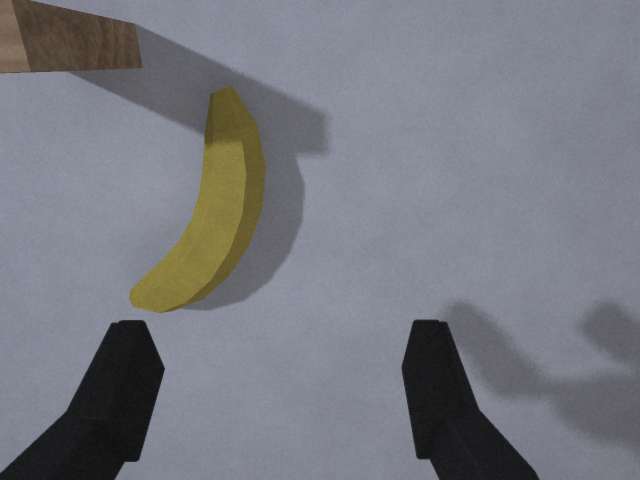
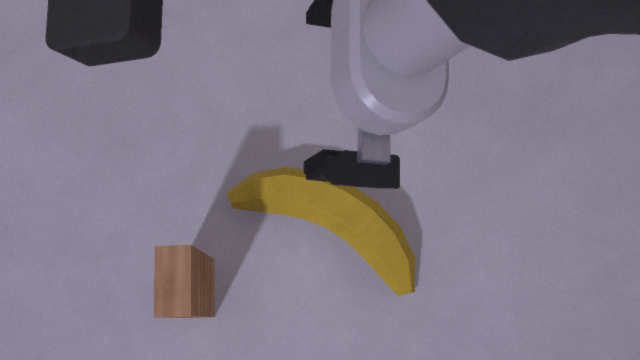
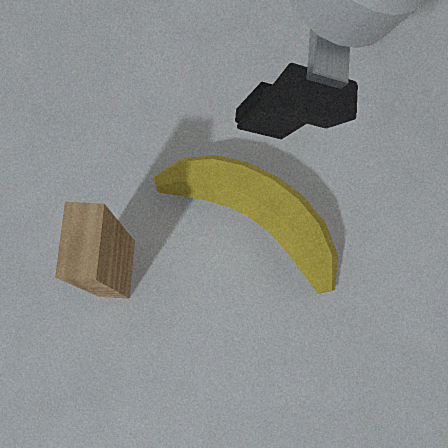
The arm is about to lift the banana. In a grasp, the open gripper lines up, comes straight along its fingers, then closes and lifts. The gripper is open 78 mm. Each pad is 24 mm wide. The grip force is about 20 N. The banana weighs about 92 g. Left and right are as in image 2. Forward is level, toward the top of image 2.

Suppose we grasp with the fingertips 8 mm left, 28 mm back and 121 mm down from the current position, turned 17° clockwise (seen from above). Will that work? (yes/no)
yes
